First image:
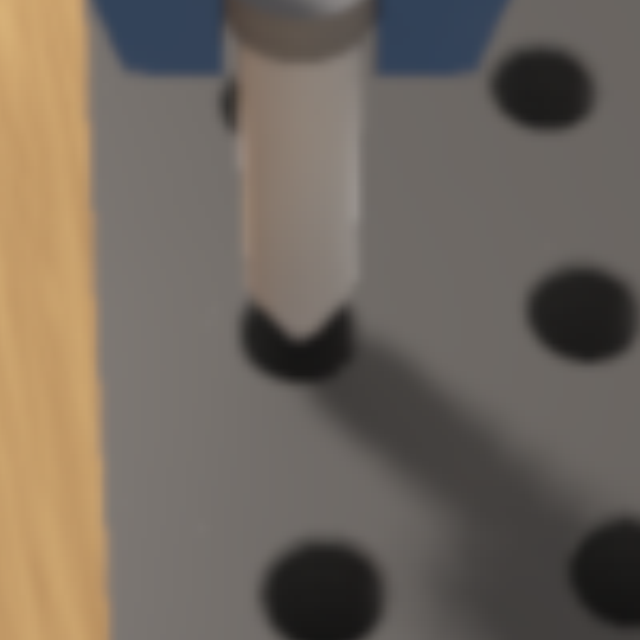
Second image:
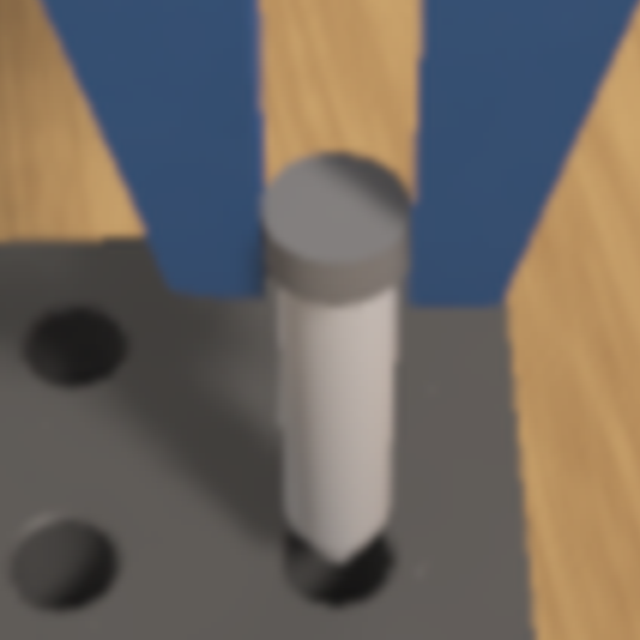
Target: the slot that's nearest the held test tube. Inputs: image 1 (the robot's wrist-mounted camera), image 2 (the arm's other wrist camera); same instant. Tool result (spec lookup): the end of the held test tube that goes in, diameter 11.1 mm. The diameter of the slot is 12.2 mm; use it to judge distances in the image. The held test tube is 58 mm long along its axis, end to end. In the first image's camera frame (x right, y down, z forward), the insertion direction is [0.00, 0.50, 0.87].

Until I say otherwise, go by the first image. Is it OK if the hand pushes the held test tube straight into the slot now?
Yes. It's lined up and straight, so push it straight in.
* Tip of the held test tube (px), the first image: (300, 325)
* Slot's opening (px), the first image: (299, 331)
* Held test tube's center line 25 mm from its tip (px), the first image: (300, 187)
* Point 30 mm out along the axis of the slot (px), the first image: (299, 164)
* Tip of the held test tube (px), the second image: (337, 551)
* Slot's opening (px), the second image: (337, 556)
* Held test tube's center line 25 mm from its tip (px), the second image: (336, 421)
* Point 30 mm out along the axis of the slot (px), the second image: (337, 398)
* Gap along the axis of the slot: 0.11 cm
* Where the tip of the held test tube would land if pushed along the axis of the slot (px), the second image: (337, 556)
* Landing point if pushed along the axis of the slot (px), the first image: (300, 331)
